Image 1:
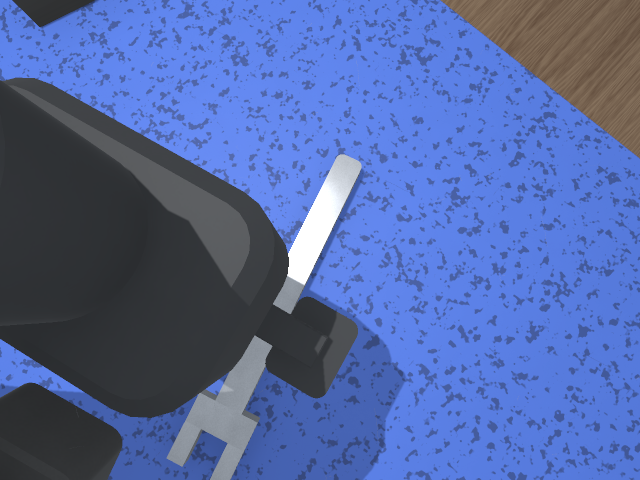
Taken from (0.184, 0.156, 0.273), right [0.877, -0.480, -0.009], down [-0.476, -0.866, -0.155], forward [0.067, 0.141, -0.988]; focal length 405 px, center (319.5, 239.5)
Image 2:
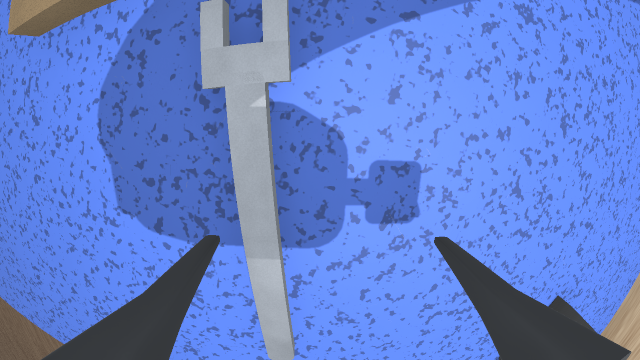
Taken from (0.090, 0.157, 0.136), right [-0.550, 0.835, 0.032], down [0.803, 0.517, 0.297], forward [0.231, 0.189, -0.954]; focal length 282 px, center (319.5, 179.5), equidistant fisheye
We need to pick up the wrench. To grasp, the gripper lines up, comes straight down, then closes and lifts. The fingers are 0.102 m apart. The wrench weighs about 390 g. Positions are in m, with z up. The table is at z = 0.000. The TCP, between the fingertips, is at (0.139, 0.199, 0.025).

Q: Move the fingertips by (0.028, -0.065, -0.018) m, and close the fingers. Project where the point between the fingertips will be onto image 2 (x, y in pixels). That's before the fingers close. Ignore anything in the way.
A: (195, 201)

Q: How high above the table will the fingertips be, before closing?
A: 0.007 m

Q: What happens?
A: It's held firmly, and lifts cleanly.
